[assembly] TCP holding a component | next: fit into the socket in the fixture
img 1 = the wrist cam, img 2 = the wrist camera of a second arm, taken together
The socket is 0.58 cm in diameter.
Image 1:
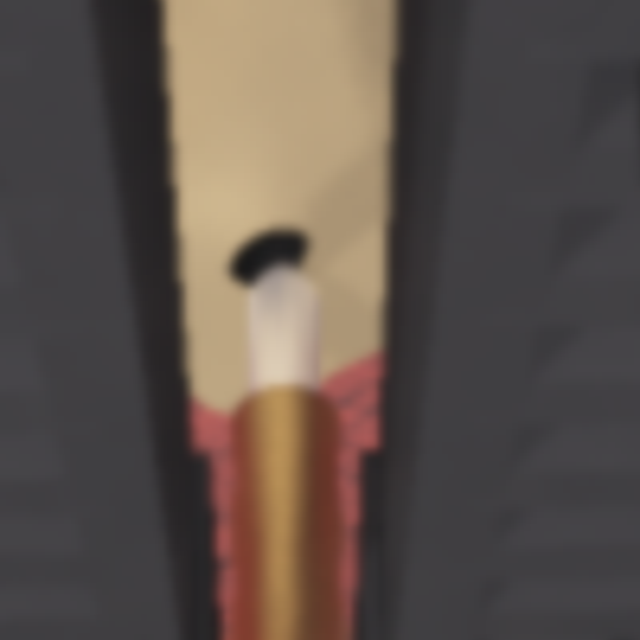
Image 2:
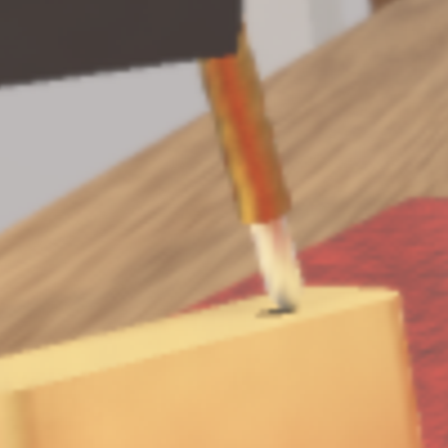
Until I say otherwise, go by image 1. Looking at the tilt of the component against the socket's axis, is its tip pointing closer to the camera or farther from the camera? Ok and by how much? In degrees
15° farther
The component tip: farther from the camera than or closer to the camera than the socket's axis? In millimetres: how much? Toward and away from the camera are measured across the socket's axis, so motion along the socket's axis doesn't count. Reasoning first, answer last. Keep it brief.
Image 1: tip at (283, 280), socket at (269, 257)
Image 2: tip at (289, 303), socket at (277, 312)
Let g be the gap along the axis, d the offset away from image 1's camera, and s the offset to the right in image 1
s ≈ 0.3 mm
In image 1 it looks 1.9 mm out along the axis: 0.8 g + 0.6 d = 1.9
In image 2 it looks 1.9 mm across the axis (right is positive): 0.88 d - 0.48 s = 1.9
Solving: g = 0.6 mm, d = 2.3 mm
Answer: 2.3 mm farther
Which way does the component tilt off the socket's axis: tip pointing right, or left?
right
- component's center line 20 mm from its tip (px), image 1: (286, 477)
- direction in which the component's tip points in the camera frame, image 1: [0.00, -0.83, 0.56]
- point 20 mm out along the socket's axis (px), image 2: (255, 169)
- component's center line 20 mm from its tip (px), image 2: (256, 177)
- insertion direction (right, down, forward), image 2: [0.15, 0.99, -0.05]
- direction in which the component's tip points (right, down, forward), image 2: [0.25, 0.92, 0.30]
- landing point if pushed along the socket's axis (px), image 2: (290, 308)
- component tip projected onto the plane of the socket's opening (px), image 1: (280, 273)
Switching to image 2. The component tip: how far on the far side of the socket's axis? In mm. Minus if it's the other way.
1.4
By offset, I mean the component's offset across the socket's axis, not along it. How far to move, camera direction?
1.4 mm toward the camera.
